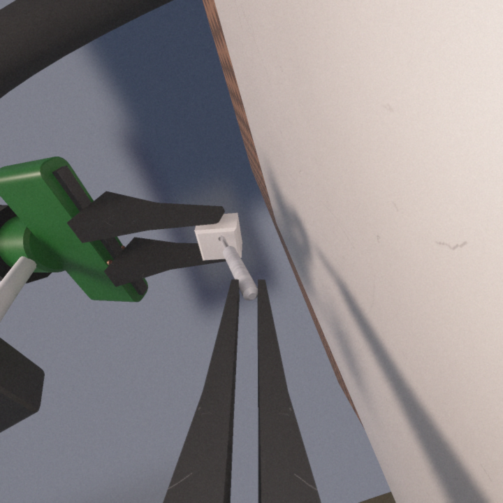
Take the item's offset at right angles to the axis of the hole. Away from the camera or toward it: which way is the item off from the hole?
toward
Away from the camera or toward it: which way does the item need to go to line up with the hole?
away
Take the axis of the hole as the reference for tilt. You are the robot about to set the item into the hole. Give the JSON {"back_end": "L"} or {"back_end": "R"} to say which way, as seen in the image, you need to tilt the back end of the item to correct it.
{"back_end": "L"}
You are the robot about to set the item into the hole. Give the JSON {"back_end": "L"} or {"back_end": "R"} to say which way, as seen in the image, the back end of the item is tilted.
{"back_end": "R"}
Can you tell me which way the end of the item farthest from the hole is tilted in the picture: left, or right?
Right
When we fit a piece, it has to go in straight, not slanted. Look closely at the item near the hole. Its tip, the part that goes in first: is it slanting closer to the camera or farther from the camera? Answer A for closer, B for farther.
B
